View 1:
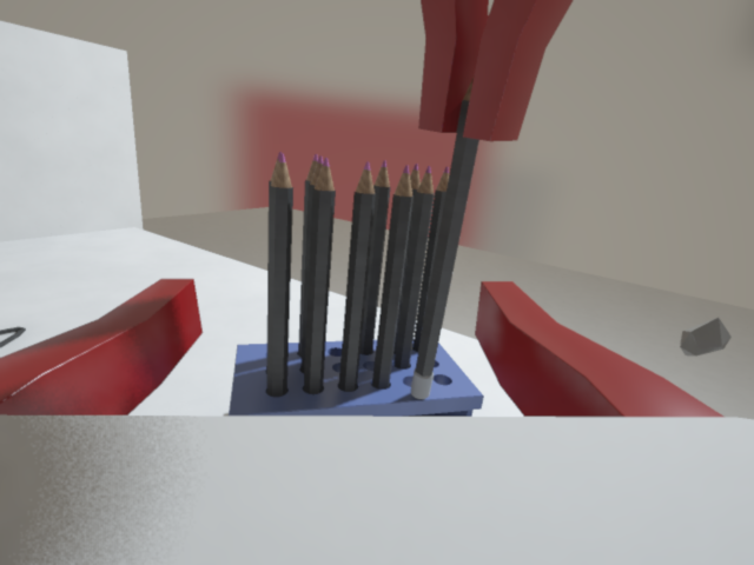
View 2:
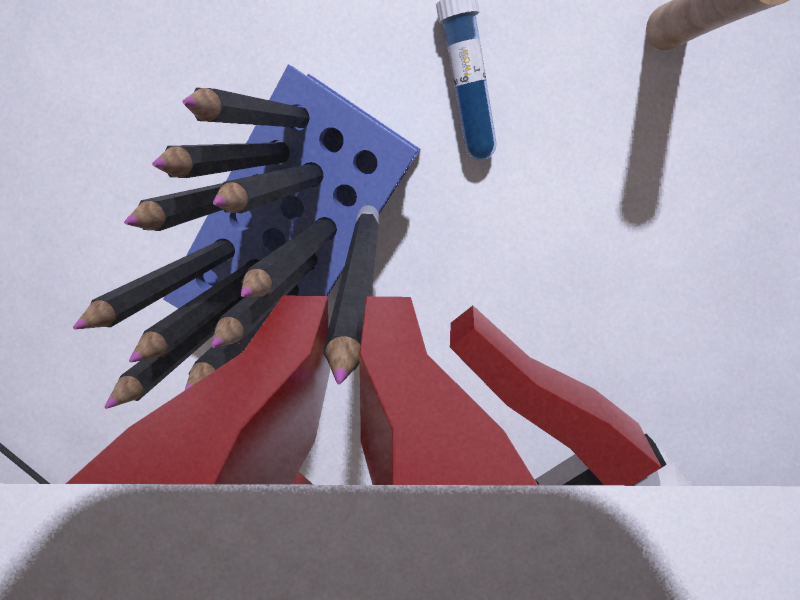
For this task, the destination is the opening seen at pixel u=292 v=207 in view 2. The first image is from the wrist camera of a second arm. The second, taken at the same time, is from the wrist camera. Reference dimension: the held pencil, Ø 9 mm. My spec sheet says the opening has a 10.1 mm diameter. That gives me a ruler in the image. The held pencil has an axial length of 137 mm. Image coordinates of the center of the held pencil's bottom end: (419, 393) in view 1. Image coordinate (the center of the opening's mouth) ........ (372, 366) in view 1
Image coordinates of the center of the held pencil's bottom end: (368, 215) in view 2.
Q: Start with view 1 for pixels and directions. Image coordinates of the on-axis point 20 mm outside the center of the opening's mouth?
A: (376, 331)

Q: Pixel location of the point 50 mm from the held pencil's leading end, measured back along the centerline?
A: (437, 300)

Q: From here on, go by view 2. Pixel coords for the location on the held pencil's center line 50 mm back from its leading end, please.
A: (362, 249)

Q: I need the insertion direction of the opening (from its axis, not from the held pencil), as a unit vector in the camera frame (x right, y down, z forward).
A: [0.07, -0.28, 0.96]

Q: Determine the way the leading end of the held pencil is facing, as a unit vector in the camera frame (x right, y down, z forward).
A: [-0.01, -0.37, 0.93]

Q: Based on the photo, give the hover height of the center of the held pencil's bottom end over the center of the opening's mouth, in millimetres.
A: 1.6 mm

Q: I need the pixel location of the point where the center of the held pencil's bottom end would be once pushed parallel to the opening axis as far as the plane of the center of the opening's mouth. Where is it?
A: (368, 215)

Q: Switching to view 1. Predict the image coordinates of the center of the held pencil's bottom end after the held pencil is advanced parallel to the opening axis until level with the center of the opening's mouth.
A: (419, 396)

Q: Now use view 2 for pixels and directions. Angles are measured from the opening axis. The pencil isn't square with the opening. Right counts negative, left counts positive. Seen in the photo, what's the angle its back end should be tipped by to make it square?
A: 5°

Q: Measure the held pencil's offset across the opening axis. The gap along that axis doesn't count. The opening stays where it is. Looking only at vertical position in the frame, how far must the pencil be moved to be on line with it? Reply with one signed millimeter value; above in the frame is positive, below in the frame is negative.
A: +2.8 mm

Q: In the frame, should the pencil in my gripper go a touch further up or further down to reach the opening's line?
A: up

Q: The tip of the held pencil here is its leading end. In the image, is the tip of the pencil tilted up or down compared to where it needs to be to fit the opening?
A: up

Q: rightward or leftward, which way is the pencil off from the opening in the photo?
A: rightward

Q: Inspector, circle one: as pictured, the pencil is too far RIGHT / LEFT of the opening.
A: Right

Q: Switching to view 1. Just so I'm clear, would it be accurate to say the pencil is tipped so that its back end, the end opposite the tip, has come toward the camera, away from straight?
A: Yes
